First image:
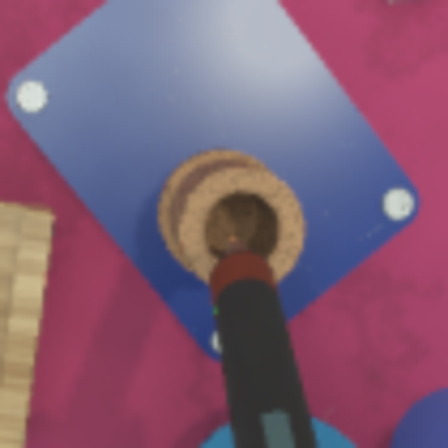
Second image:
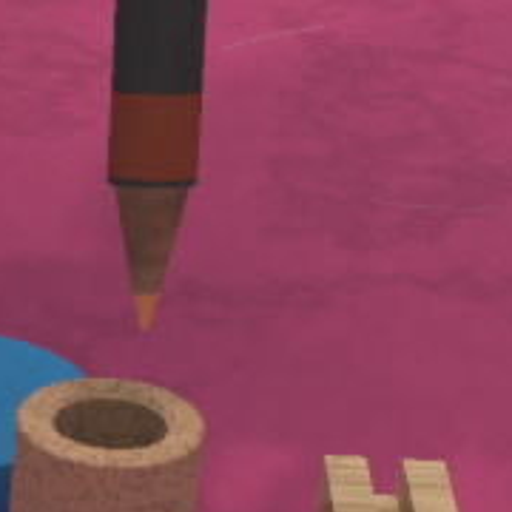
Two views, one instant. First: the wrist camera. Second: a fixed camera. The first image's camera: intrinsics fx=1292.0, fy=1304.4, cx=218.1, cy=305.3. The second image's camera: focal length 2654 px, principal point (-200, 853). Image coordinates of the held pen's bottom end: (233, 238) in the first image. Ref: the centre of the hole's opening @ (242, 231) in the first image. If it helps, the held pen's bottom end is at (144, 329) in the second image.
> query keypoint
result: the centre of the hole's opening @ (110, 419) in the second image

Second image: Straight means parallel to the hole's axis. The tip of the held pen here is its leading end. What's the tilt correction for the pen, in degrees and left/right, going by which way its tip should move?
3° left
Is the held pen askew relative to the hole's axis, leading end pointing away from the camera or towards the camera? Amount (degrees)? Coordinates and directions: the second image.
18° towards
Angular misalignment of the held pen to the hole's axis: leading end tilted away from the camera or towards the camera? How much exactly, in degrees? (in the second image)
18° towards
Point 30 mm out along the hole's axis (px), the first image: (263, 248)
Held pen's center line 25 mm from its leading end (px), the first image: (246, 302)
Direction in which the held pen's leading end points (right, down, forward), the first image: [-0.07, -0.44, 0.89]
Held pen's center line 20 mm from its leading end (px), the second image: (153, 157)
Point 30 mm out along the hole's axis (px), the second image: (133, 186)
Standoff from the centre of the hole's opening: 11.9 mm
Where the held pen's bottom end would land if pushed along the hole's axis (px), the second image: (134, 418)
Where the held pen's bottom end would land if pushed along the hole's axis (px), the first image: (226, 231)
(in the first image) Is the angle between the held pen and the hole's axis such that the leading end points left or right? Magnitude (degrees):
1° right
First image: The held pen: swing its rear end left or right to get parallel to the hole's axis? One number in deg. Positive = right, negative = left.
+1
